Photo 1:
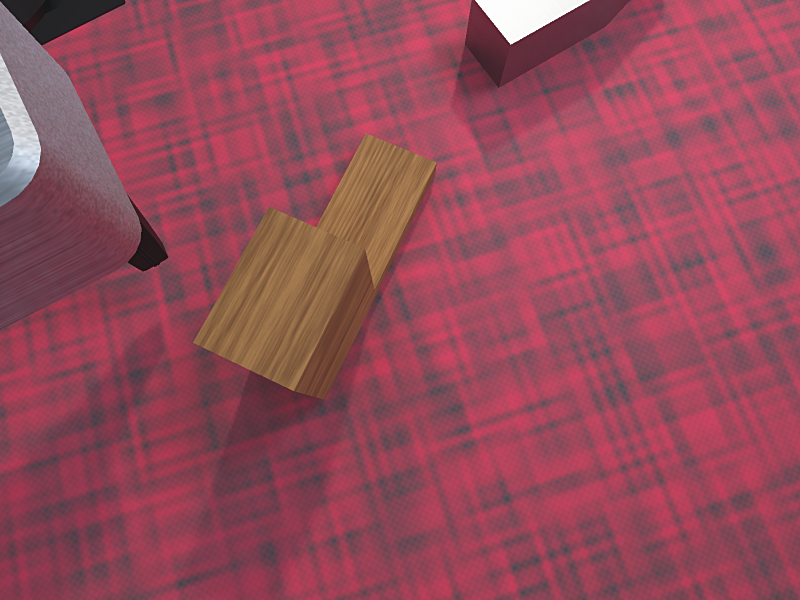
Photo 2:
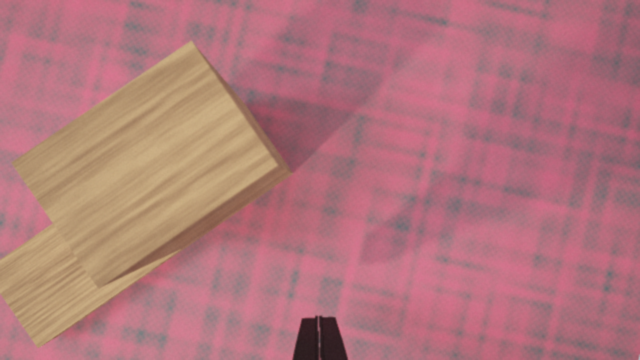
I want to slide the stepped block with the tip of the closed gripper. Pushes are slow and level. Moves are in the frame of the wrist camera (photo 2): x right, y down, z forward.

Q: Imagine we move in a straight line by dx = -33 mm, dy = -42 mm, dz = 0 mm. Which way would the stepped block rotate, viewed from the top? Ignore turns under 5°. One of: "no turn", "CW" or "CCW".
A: CCW

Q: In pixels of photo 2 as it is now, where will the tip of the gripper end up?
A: (214, 191)

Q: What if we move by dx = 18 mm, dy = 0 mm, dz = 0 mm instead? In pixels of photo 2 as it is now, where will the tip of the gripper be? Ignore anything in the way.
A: (374, 325)

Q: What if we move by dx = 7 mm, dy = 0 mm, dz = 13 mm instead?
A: (337, 310)

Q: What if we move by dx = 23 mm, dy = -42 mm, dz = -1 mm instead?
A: (391, 193)

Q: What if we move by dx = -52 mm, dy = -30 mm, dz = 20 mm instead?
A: (179, 222)
